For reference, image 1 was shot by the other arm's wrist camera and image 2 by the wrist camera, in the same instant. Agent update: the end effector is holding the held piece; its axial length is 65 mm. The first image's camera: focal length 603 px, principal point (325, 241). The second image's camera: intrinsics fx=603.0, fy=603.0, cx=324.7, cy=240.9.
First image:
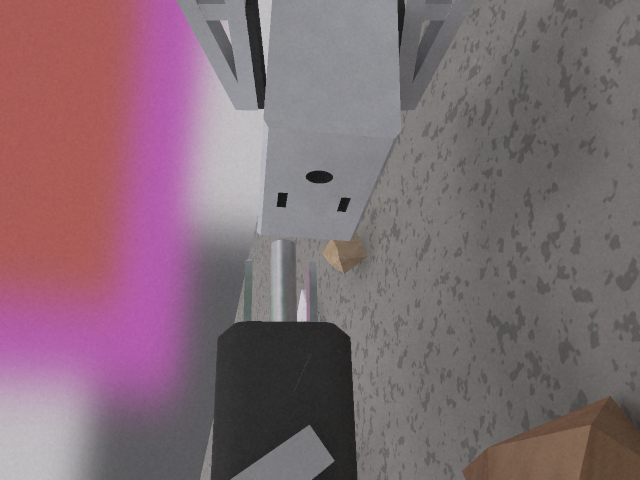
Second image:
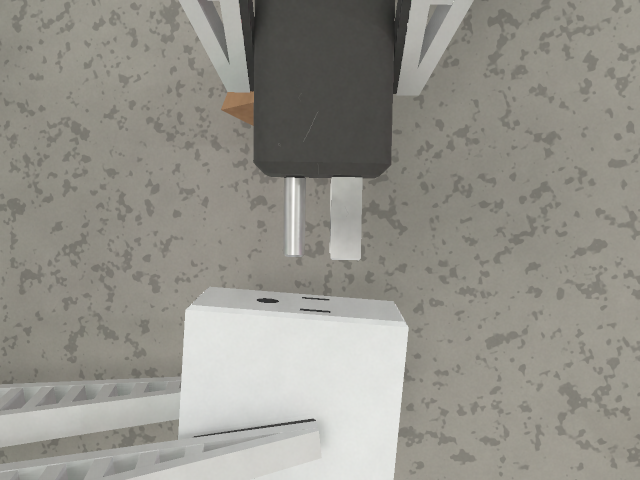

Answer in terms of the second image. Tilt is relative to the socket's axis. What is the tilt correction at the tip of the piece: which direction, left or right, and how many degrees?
Left, 4°

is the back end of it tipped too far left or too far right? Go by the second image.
left

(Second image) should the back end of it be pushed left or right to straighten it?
right

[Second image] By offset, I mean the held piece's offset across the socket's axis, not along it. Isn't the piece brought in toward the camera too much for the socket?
Yes

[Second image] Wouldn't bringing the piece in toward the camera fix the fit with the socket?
No

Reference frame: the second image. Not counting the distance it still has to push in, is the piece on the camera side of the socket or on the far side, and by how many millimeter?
On the camera side, 5.9 mm.

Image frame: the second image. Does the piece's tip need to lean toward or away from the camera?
It needs to lean away from the camera.

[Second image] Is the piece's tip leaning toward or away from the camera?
It's leaning toward the camera.

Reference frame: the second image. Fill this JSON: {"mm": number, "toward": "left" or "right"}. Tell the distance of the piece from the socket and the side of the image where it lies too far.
{"mm": 5.3, "toward": "right"}
